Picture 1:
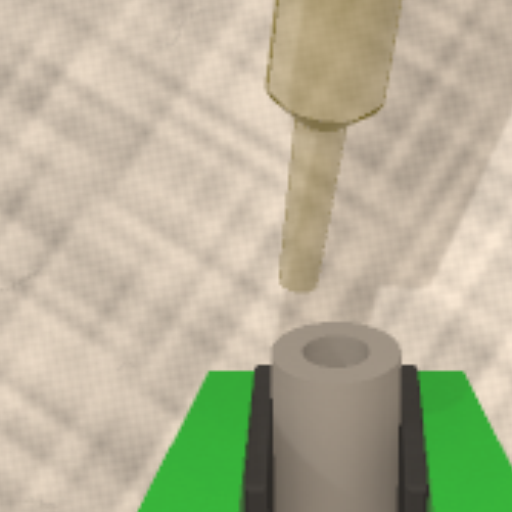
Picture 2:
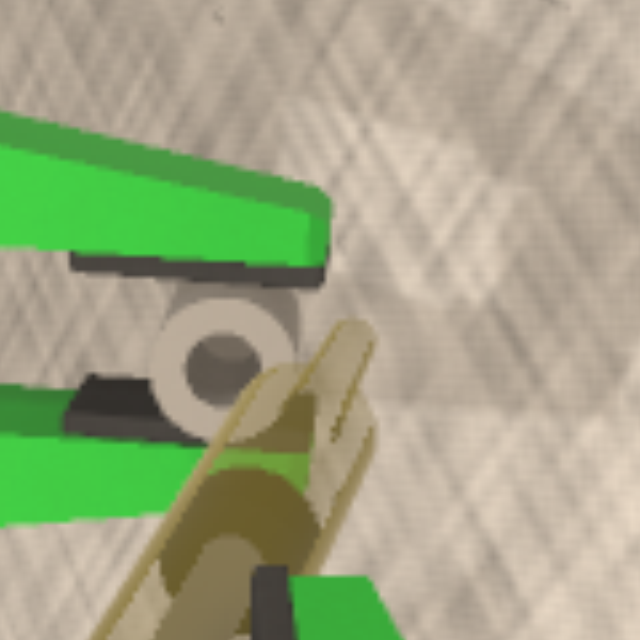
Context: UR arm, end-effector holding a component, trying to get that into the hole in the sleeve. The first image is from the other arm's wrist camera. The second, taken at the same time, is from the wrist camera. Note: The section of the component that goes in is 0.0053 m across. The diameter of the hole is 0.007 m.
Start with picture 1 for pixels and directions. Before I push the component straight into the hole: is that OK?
No. Tilt the component's rear end 8° left and 10° away from the camera, pivoting on its leading end. Move the component 4.0 mm right and 11.5 mm towards the camera. Then guide it straight in.
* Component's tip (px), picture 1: (298, 281)
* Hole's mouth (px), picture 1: (336, 351)
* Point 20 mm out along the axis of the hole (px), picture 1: (336, 167)
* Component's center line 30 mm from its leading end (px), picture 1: (334, 26)
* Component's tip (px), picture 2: (352, 340)
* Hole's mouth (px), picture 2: (223, 370)
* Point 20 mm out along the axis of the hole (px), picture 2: (211, 422)
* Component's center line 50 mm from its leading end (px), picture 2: (232, 564)
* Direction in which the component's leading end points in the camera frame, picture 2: [0.26, -0.40, 0.88]
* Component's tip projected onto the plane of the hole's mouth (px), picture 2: (352, 334)
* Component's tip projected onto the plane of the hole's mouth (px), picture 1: (298, 301)
